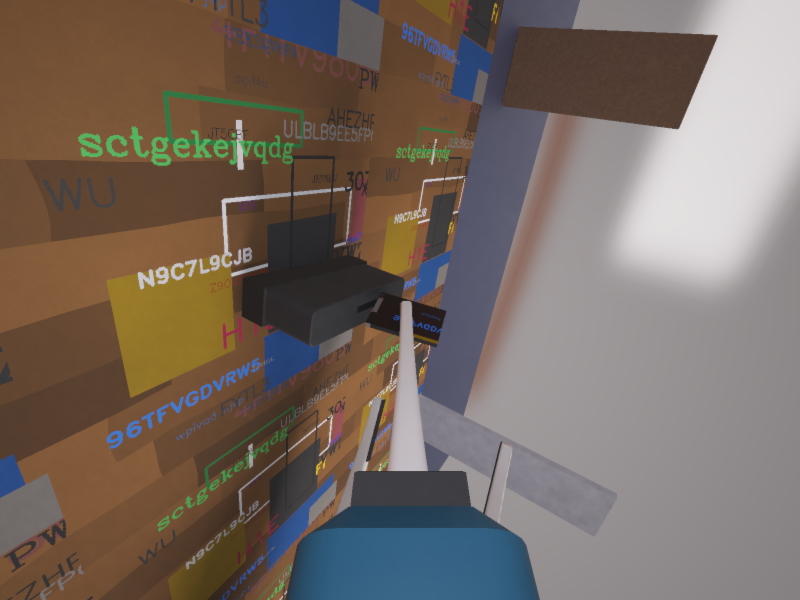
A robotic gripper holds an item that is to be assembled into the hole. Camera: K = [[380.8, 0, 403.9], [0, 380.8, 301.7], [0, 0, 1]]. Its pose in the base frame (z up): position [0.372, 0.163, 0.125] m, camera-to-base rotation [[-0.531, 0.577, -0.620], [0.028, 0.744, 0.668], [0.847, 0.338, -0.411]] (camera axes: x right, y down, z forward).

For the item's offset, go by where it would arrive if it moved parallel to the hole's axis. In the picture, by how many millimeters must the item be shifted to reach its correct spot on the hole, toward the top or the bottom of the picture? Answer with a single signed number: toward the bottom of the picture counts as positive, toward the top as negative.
-2 mm
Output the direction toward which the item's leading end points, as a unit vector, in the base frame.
[0.29, -0.17, -0.94]
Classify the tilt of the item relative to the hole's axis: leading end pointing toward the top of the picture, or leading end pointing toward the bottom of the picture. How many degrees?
6 degrees down
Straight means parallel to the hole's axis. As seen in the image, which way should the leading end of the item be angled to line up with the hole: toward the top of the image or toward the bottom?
top
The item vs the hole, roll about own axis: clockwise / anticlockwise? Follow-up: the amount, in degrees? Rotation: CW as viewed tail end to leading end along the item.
15 degrees anticlockwise
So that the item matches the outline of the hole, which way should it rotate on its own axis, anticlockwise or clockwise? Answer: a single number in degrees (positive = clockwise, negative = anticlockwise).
15
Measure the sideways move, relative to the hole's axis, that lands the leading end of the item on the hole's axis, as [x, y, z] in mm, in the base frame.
[-4.8, 2.6, 0.0]
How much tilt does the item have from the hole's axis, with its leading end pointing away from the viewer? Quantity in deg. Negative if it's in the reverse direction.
-18
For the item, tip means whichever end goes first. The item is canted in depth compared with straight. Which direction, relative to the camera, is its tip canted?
Toward the camera
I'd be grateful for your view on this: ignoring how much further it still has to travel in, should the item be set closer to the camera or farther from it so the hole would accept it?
farther
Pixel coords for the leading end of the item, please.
[373, 308]
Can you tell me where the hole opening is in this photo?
[373, 303]
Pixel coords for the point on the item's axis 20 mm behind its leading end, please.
[416, 320]
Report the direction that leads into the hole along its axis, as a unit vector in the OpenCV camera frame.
[-0.85, -0.34, 0.41]
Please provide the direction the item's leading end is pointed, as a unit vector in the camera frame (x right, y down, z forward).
[-0.96, -0.28, 0.10]
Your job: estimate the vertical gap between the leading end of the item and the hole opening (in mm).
4
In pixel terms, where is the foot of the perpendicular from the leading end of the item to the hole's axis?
[380, 306]
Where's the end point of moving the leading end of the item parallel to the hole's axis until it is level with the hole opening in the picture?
[366, 305]
